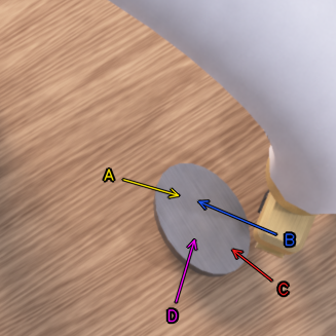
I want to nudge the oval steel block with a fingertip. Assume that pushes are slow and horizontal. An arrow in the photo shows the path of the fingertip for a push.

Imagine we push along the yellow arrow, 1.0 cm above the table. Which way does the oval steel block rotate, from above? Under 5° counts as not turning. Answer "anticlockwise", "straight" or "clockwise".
clockwise

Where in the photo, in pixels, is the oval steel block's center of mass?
(200, 221)

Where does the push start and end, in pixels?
From (123, 179) to (178, 195)
